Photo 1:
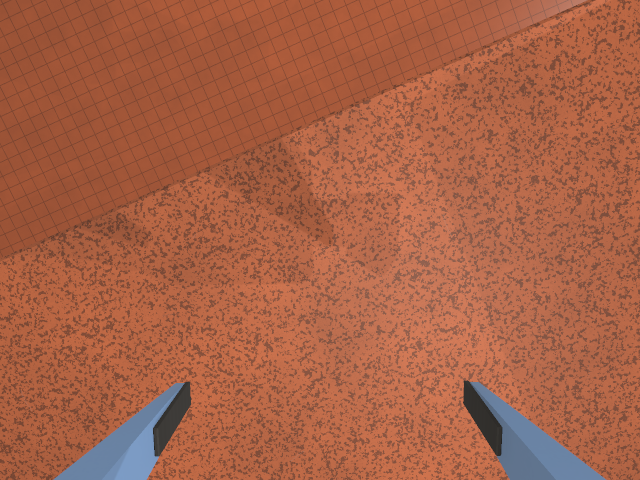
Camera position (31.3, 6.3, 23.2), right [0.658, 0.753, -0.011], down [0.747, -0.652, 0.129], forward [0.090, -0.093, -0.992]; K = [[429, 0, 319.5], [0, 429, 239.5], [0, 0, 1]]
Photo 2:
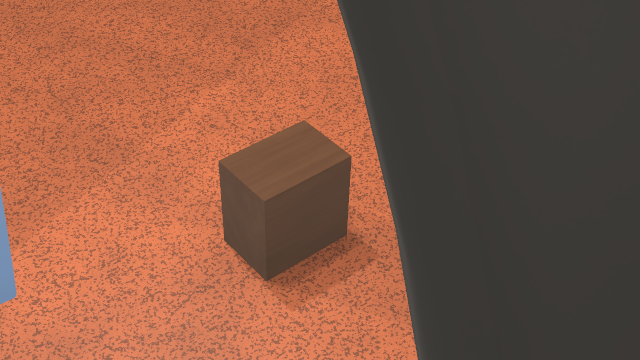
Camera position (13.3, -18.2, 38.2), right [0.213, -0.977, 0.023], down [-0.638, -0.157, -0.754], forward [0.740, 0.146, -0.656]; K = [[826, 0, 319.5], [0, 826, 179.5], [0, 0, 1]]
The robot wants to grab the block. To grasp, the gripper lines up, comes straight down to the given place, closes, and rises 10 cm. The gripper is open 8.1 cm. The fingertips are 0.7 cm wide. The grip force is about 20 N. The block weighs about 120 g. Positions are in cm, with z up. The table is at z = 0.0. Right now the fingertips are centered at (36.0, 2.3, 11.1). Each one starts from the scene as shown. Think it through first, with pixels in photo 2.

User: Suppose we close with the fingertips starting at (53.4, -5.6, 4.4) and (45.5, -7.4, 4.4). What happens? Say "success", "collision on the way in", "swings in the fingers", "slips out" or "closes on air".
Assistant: Open fingertips: (249, 148) and (243, 236)
Their height above the table: 4.4 cm
Way in: clear.
The fingers overlap it by 2.3 cm from their tips.
They meet a corner or a slope.
That's too steep for friction to hold.
Answer: slips out

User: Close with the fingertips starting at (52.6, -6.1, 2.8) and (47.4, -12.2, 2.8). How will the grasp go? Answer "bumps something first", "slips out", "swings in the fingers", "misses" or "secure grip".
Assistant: Open fingertips: (255, 176) and (330, 248)
Their height above the table: 2.8 cm
Way in: clear.
The fingers overlap it by 3.9 cm from their tips.
Width at the pads: 4.5 cm
Once gripped, the pads press on it head-on.
Weight: about 120 g
Center of mass: (285, 199), 0.2 cm horizontally from the middle of where it's gripped
The pads can hold that.
Answer: secure grip
